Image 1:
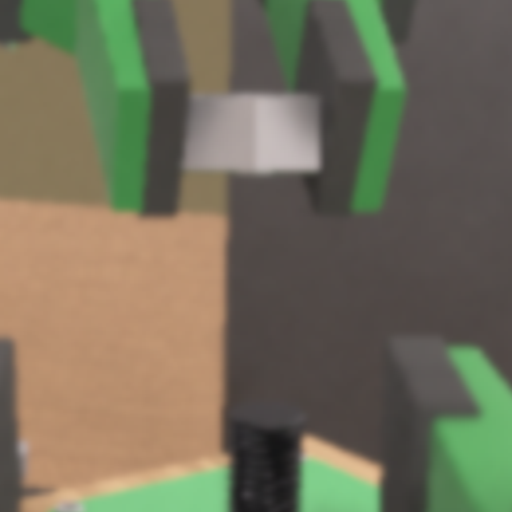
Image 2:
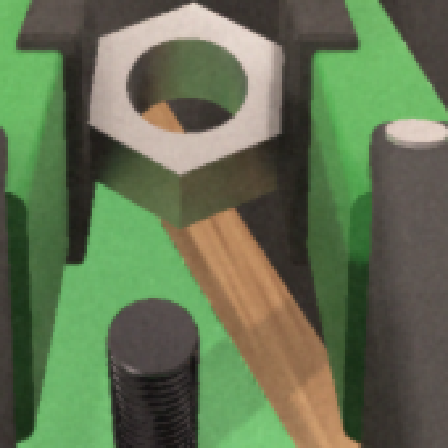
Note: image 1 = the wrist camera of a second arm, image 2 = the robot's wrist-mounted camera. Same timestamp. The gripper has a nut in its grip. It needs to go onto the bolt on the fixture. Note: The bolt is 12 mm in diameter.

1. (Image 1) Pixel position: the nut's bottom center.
[245, 168]
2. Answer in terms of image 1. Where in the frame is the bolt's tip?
[267, 412]
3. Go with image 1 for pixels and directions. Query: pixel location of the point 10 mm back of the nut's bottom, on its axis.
[246, 97]
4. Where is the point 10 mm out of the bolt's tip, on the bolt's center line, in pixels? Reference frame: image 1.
[269, 348]
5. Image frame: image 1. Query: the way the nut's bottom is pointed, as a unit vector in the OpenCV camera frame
[-0.01, 0.98, 0.21]
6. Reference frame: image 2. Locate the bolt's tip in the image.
[153, 334]
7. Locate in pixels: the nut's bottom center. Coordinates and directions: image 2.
[187, 143]
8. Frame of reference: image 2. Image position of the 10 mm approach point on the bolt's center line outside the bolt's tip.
[151, 287]
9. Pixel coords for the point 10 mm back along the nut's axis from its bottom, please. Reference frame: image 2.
[187, 85]
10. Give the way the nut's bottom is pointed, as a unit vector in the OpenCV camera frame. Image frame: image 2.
[0.00, 0.65, 0.76]
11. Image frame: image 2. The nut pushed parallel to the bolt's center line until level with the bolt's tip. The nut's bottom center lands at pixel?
[187, 337]
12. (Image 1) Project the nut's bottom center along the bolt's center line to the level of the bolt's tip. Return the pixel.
[238, 412]
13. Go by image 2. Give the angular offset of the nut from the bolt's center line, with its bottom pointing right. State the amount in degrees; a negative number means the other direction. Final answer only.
0.3
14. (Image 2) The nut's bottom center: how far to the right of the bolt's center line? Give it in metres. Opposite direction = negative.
0.004
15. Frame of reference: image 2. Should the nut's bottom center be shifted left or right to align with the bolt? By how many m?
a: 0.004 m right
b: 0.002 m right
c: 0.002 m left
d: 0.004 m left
d
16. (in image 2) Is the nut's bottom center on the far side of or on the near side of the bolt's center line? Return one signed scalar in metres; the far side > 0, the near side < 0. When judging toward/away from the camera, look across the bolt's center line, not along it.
0.000
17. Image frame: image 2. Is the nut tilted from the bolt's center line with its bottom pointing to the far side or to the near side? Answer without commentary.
far side
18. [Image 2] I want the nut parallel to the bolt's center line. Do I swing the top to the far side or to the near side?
far side
